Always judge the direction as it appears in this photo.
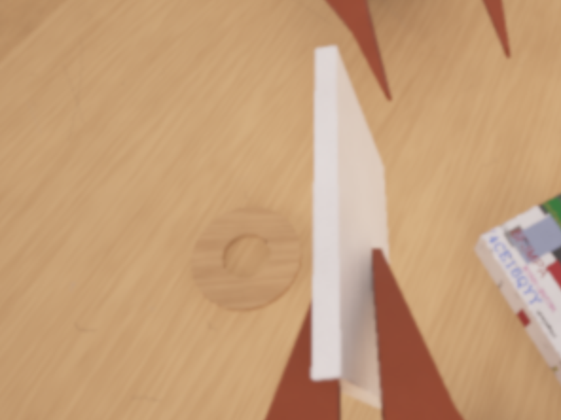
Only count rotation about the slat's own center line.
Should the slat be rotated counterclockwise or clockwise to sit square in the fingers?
clockwise
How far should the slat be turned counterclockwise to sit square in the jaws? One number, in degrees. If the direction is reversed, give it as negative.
-12.4
